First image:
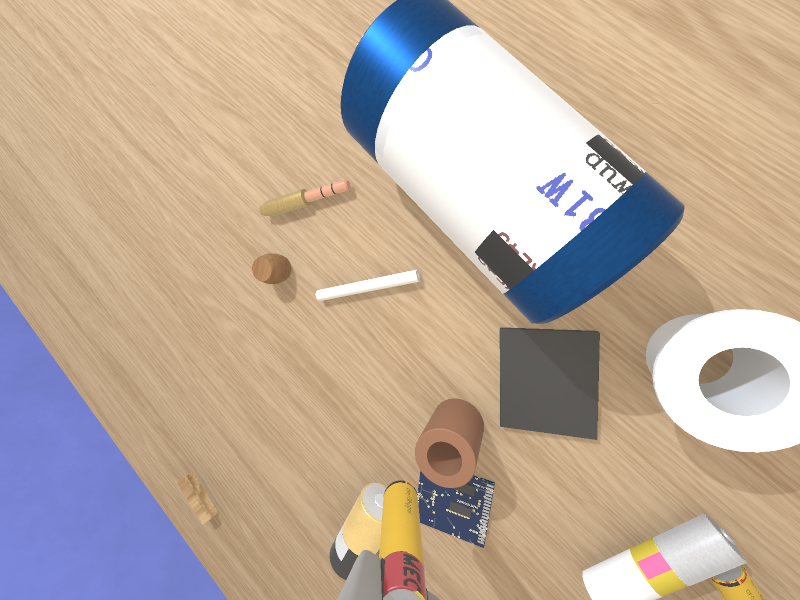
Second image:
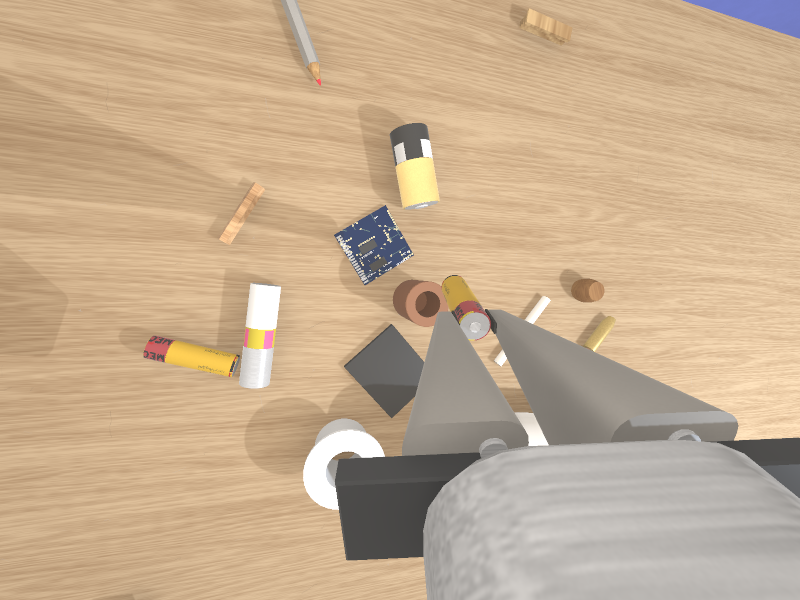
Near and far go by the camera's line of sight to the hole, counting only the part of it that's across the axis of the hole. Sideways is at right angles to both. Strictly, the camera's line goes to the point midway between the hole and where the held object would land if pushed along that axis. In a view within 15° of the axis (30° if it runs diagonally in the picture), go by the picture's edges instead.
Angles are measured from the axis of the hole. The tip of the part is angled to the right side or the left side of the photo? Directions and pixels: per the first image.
It is angled to the left side.
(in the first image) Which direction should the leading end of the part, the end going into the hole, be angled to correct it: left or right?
right
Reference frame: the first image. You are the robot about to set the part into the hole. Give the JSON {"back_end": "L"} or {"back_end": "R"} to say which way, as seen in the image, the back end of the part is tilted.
{"back_end": "R"}
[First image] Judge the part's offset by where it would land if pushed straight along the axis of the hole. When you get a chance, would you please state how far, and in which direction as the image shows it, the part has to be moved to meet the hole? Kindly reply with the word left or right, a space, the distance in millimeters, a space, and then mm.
right 10.4 mm
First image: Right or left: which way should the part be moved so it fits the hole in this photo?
right
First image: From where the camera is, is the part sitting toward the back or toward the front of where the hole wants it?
back
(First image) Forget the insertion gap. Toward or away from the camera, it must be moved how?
Toward the camera
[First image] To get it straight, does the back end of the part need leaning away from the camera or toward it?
Away from the camera
